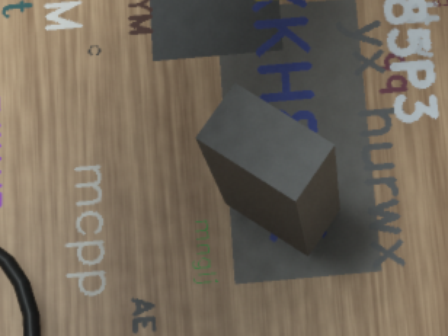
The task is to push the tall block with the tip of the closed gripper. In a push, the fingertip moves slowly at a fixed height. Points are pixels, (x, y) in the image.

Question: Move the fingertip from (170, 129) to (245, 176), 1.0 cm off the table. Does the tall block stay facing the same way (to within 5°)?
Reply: Yes
